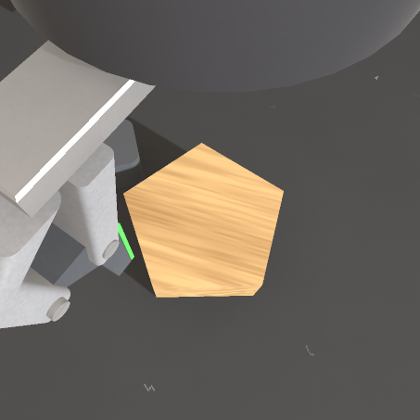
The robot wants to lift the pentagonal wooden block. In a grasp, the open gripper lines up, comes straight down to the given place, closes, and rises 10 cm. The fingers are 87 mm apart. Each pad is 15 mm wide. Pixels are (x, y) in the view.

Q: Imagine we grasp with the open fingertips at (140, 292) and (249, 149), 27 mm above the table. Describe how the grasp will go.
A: The fingers miss it, and close on air.
